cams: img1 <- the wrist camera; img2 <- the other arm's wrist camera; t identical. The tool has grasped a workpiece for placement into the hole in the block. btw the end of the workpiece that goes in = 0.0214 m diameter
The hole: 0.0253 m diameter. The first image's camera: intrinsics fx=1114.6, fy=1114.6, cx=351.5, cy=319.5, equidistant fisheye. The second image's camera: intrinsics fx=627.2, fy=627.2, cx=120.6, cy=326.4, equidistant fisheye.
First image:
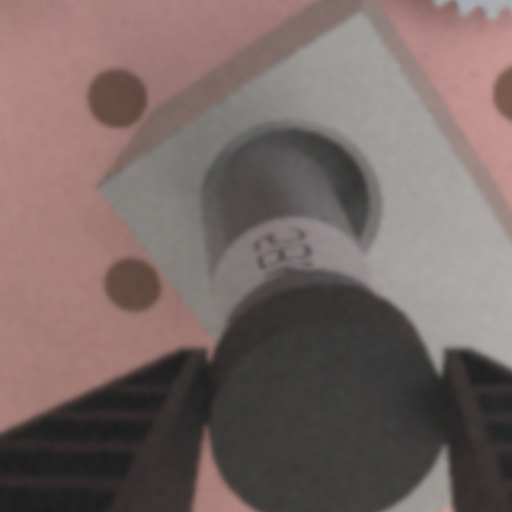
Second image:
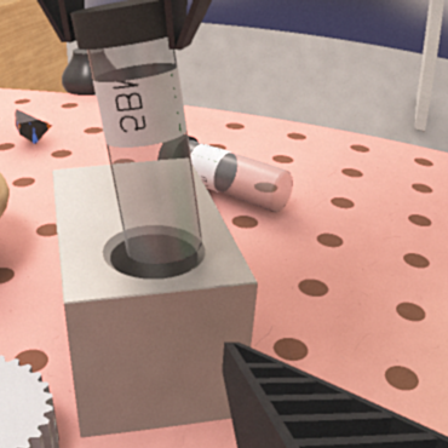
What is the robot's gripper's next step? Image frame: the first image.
Swing the workpiece's rear end 10° to the left, pivoting on its tip. Move the workpiece 4 mm to the right. Then guide it straight in.
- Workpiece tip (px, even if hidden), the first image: x=267, y=207
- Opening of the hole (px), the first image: x=291, y=207
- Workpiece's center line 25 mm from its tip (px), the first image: x=284, y=268
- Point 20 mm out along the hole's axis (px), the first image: x=284, y=251
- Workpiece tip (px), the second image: x=165, y=248
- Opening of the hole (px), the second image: x=153, y=250
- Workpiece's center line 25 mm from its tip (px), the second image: x=151, y=164
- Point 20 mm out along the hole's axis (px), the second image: x=153, y=187
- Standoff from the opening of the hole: 2 mm
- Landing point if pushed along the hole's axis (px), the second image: x=165, y=254
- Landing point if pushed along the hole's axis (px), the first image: x=268, y=203

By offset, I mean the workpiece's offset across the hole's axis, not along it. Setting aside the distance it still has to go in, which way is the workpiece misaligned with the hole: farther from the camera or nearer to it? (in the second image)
Nearer

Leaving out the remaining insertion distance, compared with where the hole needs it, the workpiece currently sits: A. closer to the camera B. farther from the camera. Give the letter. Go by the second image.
A

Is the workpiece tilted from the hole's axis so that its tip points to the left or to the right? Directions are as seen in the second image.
Right

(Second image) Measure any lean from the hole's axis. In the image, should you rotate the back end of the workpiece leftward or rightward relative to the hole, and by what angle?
Rightward, 8°
